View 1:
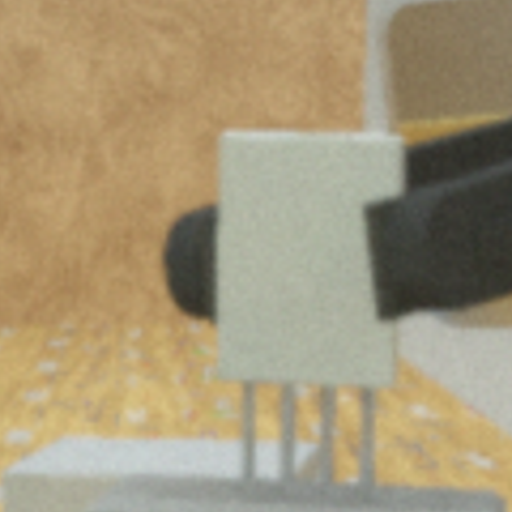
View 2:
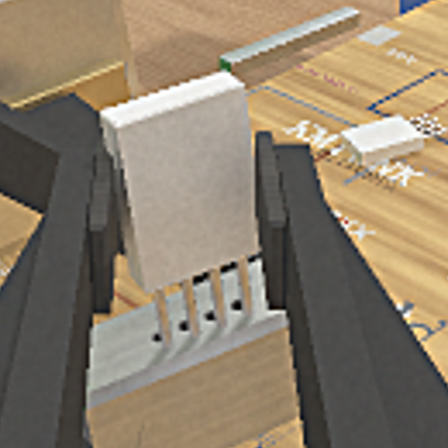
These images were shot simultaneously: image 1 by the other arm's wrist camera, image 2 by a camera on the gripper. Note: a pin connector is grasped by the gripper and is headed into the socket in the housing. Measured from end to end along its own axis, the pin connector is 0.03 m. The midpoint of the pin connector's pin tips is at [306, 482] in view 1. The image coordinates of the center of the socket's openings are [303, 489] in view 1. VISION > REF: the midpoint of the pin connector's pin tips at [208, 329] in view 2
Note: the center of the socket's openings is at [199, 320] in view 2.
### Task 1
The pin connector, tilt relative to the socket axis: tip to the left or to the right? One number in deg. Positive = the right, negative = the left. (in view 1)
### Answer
0
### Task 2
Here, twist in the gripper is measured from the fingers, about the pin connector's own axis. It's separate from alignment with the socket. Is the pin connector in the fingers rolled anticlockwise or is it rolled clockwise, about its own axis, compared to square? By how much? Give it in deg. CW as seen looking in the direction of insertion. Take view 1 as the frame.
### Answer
24° anticlockwise
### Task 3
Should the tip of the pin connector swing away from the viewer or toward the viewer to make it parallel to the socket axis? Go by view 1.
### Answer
toward
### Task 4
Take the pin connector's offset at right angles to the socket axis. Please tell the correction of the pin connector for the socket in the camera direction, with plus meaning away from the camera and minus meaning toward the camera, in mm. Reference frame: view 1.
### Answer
-2 mm
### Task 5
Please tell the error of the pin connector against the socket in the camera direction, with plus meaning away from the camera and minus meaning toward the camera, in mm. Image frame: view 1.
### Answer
+2 mm
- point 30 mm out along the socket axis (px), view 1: [310, 139]
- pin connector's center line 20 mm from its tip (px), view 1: [310, 254]
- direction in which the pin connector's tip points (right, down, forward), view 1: [-0.01, 0.95, 0.32]
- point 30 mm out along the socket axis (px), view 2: [168, 96]
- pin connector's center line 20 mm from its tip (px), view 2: [185, 180]
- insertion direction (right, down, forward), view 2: [0.11, 0.83, 0.54]
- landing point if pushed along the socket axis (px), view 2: [208, 330]
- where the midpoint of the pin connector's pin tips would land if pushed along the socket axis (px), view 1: [306, 484]
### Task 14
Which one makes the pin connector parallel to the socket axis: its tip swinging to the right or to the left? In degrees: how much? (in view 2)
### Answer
1° left
